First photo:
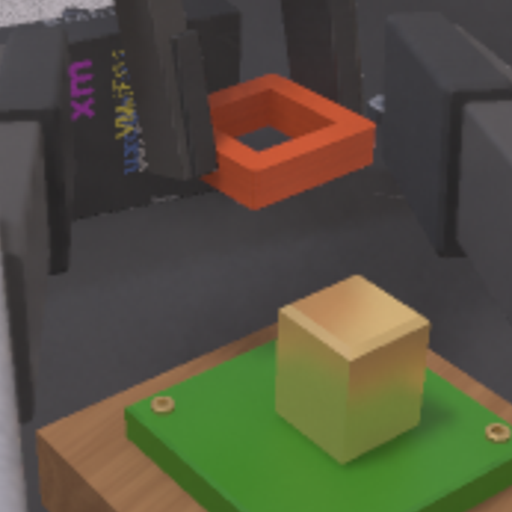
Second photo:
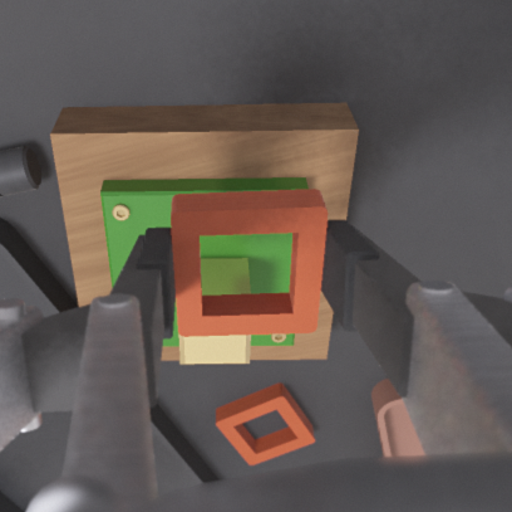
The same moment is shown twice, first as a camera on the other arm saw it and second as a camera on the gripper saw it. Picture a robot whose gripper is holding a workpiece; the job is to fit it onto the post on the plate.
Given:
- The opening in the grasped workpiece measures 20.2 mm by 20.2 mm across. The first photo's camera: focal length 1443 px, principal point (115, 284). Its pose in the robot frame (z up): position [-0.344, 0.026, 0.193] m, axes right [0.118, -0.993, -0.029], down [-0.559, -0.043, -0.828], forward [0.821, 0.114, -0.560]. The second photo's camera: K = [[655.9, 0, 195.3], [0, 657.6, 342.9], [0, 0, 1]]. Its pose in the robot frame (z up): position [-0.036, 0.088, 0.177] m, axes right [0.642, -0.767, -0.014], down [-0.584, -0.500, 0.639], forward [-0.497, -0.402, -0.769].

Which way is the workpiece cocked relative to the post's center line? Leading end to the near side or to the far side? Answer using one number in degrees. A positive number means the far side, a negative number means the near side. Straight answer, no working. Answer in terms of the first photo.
-1

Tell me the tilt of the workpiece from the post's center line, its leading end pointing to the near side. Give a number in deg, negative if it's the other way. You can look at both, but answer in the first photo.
+1

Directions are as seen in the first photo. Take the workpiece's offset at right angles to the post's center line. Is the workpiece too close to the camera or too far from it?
Too far
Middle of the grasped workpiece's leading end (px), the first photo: (263, 157)
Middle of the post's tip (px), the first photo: (354, 309)
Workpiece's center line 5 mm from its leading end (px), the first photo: (263, 134)
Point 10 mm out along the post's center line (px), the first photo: (358, 264)
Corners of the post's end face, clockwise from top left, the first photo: (289, 304), (357, 274), (420, 315), (351, 347)
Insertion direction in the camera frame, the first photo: [0.03, 0.83, 0.56]
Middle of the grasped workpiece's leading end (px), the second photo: (245, 256)
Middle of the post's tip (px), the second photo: (214, 340)
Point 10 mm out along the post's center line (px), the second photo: (215, 364)
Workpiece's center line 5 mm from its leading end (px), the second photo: (247, 268)
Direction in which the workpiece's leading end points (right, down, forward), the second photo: [0.00, -0.62, 0.78]
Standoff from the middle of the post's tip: 14.2 mm
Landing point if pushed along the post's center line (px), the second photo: (243, 224)
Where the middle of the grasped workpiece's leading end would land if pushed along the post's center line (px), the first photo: (261, 217)

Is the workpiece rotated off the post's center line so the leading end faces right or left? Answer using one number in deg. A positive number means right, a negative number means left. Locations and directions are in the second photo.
-1

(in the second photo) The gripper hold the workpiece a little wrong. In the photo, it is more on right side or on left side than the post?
Right side

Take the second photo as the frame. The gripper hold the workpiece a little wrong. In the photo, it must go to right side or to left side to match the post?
Left side

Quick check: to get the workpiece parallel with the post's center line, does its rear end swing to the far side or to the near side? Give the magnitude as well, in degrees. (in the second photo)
1° to the far side

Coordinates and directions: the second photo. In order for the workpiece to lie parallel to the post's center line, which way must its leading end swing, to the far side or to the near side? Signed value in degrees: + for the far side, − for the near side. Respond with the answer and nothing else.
-1
